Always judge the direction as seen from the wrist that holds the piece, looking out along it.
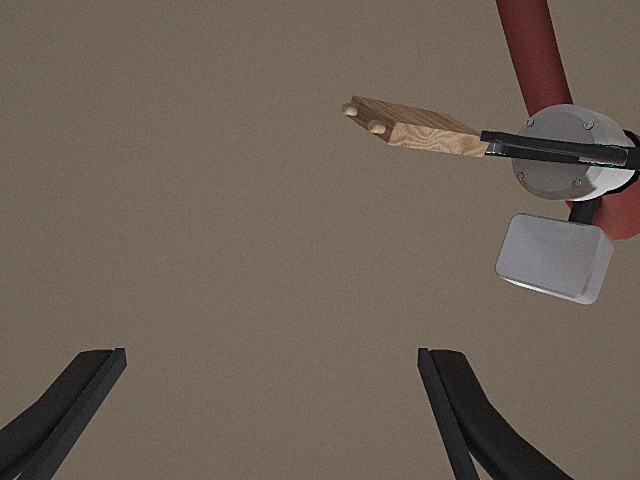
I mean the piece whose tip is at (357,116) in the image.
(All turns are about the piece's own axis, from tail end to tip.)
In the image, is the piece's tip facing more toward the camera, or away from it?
toward
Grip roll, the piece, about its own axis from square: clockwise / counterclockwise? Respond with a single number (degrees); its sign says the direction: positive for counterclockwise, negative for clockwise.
19.6
